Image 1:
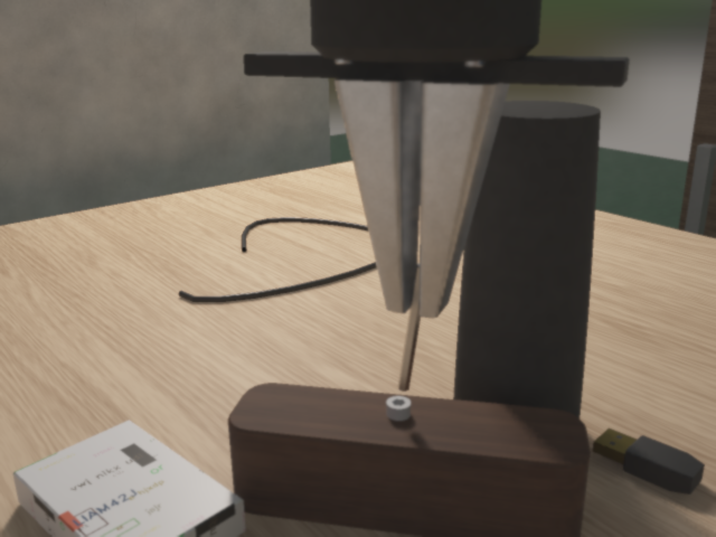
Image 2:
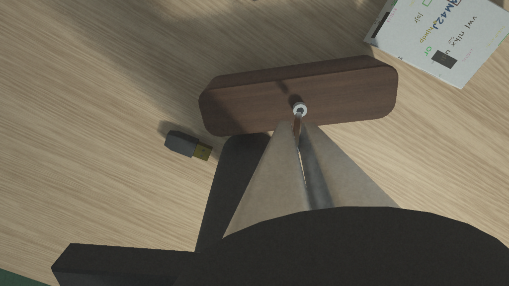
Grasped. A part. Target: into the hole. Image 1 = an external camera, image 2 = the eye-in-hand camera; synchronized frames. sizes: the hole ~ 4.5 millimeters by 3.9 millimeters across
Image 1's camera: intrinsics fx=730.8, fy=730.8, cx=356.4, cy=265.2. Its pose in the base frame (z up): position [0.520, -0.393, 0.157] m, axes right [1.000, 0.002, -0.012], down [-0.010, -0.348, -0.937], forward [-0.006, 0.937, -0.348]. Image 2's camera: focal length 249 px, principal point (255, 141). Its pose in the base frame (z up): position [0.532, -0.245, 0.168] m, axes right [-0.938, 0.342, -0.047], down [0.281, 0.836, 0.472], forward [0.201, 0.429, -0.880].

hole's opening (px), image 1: (398, 402)
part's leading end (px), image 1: (403, 388)
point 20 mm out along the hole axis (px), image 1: (399, 345)
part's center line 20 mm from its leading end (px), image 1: (411, 334)
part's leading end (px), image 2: (298, 114)
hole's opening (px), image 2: (300, 110)
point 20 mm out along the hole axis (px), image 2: (304, 125)
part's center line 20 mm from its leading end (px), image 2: (297, 128)
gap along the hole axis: 5 mm
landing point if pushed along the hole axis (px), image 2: (297, 111)
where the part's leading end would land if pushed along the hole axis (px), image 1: (403, 402)

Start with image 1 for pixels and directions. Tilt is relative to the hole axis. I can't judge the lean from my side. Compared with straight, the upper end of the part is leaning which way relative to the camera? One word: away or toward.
toward

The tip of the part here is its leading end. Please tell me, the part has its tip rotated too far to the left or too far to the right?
Too far to the left.

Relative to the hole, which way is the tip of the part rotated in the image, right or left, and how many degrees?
Left, 7 degrees

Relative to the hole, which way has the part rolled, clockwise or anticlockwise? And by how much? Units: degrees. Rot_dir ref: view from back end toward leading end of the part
Can't tell exactly from this view: probably between 34° clockwise and 3° anticlockwise. A closer look or another angle would help.

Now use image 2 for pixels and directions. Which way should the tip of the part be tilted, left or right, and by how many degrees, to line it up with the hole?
Left, 7 degrees
